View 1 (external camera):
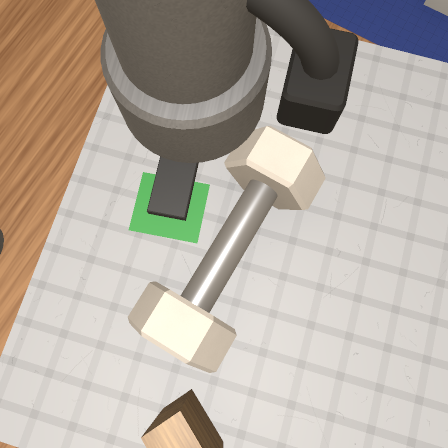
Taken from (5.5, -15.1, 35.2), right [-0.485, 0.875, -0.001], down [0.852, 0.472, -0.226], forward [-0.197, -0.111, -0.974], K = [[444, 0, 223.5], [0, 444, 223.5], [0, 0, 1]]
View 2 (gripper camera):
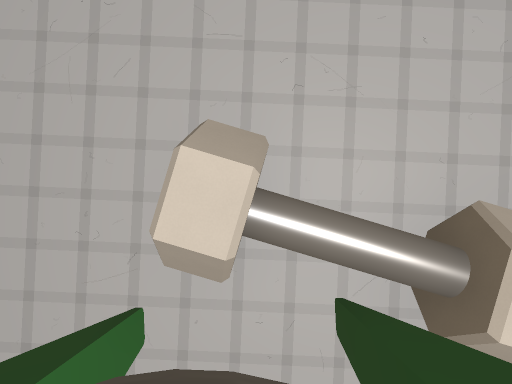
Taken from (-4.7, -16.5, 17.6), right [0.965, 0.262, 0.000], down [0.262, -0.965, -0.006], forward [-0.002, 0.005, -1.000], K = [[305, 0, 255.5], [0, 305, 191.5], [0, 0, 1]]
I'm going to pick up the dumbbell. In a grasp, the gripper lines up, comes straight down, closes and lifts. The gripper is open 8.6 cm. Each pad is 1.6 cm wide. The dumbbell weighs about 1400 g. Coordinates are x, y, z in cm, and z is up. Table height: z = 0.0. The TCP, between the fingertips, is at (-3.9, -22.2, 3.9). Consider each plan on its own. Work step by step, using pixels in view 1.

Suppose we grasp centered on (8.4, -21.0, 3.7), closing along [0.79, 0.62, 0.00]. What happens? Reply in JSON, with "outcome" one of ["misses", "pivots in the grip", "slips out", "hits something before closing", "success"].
Open fingertips: (122, 260) and (136, 385)
Their height above the table: 3.7 cm
Way in: clear.
The fingers overlap it by 1.6 cm from their tips.
They meet a corner or a slope.
That's too steep for friction to hold.
Answer: {"outcome": "slips out"}

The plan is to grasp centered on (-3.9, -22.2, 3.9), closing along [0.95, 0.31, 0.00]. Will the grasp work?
Open fingertips: (190, 220) and (213, 114)
Their height above the table: 3.9 cm
Way in: clear.
Between the pads: nothing. They close 1.2 cm to the side of it.
Answer: No
